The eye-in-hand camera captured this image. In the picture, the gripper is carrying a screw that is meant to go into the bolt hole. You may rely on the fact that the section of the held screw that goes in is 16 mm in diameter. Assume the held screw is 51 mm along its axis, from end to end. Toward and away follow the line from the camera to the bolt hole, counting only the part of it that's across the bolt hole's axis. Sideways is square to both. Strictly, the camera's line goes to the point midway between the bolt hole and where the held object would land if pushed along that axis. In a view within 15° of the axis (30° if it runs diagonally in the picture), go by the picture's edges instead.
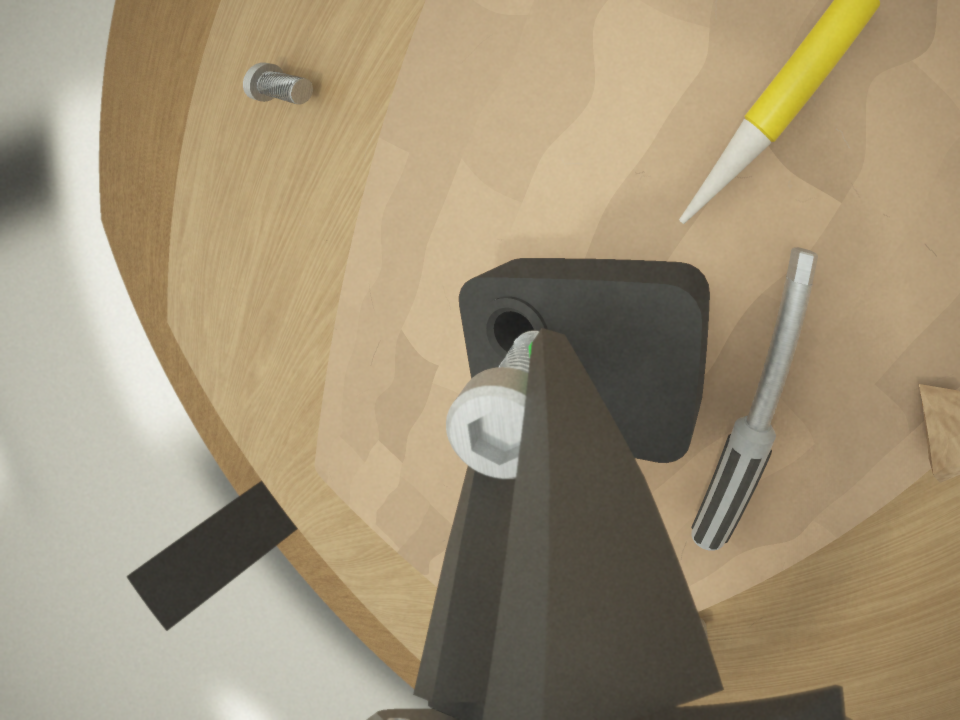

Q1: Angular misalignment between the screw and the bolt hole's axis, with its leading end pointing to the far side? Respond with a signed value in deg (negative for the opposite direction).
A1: 15
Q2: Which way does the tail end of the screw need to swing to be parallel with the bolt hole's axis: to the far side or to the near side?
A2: far side
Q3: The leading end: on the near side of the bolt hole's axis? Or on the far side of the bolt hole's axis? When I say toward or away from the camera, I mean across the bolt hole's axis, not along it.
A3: near side
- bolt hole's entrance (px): (511, 335)
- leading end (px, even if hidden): (536, 352)
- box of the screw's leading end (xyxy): [514, 331, 557, 372]
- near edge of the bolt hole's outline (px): (526, 323)
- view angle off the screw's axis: 24°
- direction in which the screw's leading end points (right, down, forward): [0.28, -0.39, 0.88]
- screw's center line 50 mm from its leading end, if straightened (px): (442, 434)
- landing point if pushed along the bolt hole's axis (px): (548, 341)
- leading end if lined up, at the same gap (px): (497, 346)
